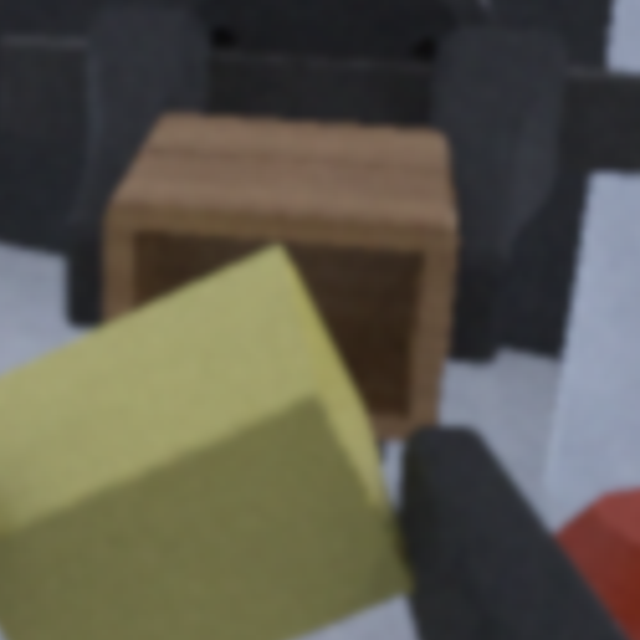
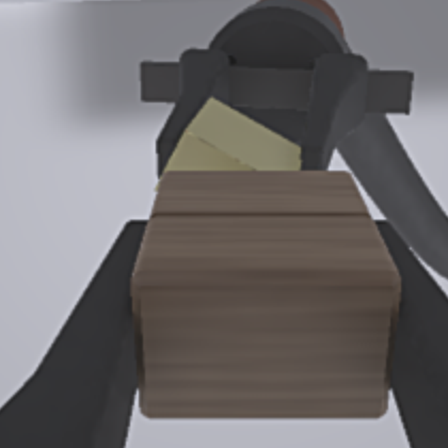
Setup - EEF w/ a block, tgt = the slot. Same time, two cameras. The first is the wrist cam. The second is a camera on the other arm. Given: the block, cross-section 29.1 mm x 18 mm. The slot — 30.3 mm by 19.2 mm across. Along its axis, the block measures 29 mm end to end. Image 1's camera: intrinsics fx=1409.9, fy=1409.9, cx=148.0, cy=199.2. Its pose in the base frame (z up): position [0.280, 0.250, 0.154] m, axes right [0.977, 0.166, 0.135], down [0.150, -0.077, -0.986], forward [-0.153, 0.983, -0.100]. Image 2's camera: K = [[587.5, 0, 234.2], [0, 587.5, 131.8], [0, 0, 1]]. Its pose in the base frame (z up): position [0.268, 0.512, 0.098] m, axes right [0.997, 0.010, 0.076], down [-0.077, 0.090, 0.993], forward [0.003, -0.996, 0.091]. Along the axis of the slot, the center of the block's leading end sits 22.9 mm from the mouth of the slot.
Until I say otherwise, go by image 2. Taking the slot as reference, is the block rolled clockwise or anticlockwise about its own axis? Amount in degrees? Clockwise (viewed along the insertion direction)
Anticlockwise, 27.8 deg

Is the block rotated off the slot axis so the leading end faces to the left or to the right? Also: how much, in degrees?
Left, 9.7 deg

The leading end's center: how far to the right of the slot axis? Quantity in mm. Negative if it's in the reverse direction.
-7.0

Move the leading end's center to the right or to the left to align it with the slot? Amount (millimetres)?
Right, 7.0 mm

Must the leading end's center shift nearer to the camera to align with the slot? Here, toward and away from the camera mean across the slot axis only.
Yes

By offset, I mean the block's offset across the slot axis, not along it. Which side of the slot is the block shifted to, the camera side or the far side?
The far side, 2.4 mm.

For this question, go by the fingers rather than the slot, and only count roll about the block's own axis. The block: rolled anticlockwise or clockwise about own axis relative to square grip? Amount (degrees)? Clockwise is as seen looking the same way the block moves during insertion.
Anticlockwise, 27.8 deg

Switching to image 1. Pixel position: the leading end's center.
(176, 393)

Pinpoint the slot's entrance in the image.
(273, 324)

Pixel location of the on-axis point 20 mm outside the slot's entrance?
(255, 410)

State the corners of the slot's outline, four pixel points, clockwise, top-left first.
(134, 229), (425, 251), (410, 419), (131, 392)

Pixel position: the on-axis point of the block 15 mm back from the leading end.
(181, 476)

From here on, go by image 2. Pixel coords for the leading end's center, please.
(222, 191)

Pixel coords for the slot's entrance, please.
(256, 229)

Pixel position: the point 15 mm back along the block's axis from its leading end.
(233, 167)

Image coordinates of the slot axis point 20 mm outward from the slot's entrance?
(253, 187)

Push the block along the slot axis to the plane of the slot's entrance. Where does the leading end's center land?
(220, 241)

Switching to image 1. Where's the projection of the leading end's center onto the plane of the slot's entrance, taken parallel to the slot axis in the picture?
(208, 297)

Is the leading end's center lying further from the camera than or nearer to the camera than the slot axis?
Nearer

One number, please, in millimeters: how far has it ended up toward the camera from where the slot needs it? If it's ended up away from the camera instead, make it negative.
+1.1 mm

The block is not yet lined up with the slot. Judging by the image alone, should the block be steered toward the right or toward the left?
Toward the right

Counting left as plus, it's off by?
7.4 mm
